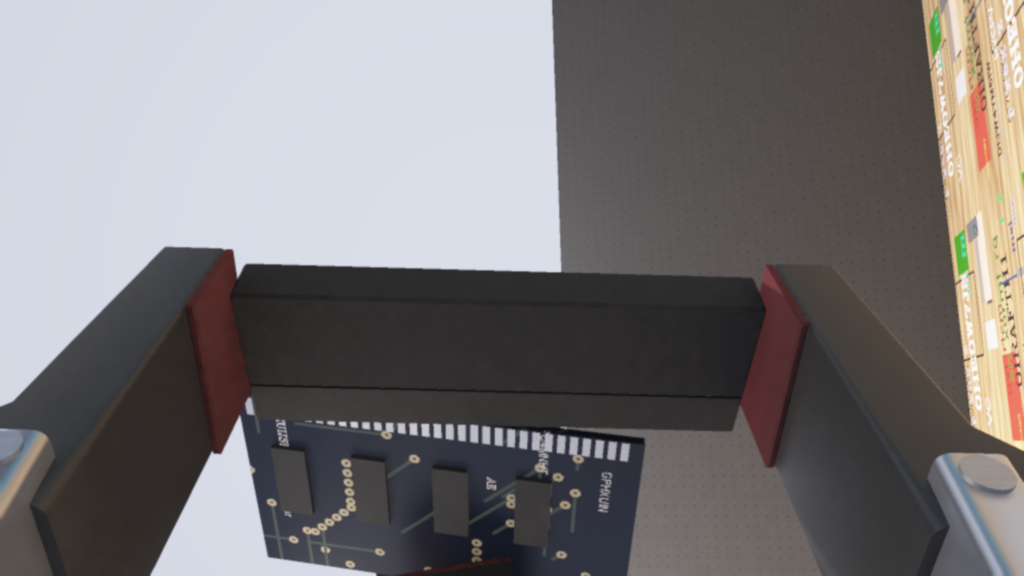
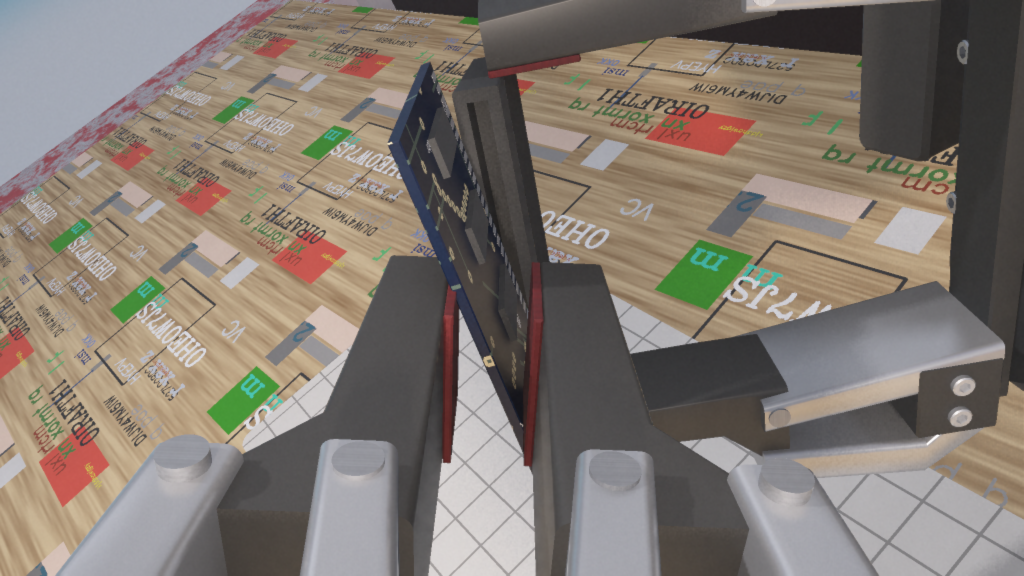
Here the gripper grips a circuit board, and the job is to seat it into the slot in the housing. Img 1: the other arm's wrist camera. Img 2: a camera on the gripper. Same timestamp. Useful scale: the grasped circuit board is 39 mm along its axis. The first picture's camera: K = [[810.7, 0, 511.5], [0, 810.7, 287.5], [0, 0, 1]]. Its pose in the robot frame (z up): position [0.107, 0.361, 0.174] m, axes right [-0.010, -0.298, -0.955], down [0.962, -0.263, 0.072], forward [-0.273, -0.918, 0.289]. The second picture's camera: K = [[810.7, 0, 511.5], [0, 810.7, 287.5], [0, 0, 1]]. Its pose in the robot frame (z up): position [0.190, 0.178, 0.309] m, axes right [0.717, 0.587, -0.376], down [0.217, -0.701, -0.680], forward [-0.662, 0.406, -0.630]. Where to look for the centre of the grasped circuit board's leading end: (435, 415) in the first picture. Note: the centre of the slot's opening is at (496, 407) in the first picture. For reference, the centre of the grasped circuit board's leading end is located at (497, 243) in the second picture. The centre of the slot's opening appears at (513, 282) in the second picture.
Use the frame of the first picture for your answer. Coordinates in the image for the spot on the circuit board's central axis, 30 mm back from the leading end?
(439, 544)
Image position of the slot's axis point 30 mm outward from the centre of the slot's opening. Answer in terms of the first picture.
(493, 525)
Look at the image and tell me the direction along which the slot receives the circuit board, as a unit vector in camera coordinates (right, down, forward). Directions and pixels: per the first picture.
[0.03, -0.80, -0.60]
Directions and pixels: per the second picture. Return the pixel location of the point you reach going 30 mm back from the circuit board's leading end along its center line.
(493, 331)
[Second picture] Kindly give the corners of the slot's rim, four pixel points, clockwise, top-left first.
(466, 103), (487, 100), (552, 428), (534, 429)
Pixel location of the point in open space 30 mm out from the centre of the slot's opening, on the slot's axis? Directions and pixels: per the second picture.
(493, 375)
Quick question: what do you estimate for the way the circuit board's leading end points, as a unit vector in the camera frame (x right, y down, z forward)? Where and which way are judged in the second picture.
[0.00, -0.48, 0.88]
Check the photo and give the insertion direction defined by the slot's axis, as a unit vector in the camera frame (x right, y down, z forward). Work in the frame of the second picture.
[0.10, -0.48, 0.87]
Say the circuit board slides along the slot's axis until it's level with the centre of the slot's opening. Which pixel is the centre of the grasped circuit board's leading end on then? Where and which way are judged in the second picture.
(499, 235)
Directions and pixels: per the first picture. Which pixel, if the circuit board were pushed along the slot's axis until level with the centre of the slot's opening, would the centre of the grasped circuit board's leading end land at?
(434, 401)
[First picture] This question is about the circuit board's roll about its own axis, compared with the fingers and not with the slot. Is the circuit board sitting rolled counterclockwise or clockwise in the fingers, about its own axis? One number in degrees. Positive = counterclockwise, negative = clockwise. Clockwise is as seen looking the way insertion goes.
22
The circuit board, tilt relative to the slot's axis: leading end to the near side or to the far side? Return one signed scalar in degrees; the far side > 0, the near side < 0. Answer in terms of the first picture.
6
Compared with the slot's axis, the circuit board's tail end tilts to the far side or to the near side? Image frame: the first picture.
Near side
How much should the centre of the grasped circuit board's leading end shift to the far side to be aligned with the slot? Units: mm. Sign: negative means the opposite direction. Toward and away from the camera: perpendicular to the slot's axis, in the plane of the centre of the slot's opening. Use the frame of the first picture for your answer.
-1
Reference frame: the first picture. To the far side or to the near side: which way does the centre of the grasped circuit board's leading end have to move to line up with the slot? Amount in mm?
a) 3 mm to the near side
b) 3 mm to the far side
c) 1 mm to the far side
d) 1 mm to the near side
d
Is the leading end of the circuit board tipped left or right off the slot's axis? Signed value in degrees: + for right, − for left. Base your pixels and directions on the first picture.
0
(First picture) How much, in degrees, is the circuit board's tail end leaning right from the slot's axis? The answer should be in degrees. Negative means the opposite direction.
0
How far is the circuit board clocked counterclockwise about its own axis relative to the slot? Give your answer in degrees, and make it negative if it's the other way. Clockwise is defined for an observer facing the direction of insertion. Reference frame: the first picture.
9
